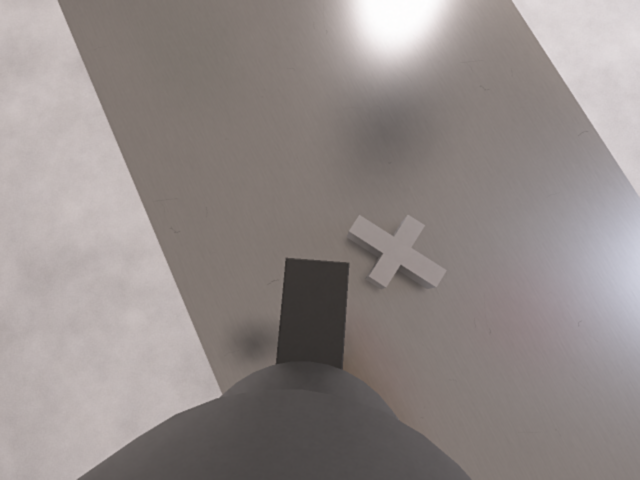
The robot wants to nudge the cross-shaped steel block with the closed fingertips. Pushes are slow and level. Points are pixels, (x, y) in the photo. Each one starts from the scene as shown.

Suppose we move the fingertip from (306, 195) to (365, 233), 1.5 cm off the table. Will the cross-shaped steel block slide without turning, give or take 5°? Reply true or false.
true

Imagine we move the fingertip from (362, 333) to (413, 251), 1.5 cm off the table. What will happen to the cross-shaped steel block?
It slides, and turns counterclockwise by about 35° (seen from above).

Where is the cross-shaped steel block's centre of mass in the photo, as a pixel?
(394, 252)
